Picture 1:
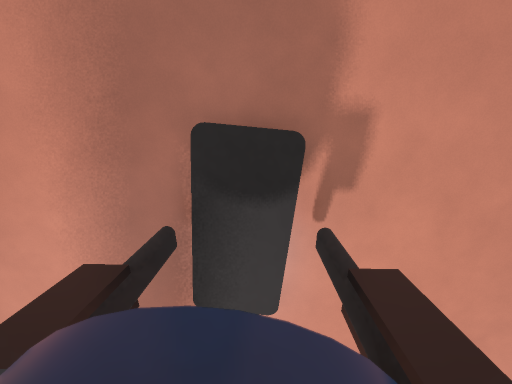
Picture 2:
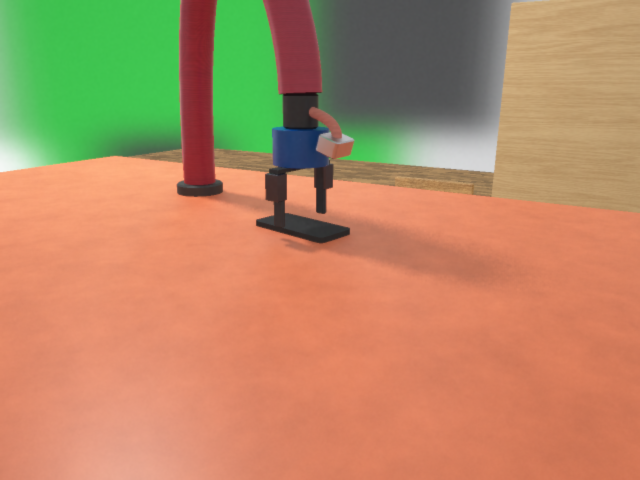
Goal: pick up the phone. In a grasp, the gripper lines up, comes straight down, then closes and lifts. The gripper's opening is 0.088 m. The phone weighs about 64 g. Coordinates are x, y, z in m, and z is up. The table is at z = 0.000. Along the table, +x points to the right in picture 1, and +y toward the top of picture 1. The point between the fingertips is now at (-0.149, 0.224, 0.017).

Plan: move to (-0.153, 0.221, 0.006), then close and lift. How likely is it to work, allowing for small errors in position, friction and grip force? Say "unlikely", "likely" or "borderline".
borderline

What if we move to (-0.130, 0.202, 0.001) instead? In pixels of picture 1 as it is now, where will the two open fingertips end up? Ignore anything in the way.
(215, 251) and (332, 252)

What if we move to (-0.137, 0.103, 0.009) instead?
(211, 353) and (312, 356)

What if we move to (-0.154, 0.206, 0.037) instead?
(157, 283) and (314, 286)
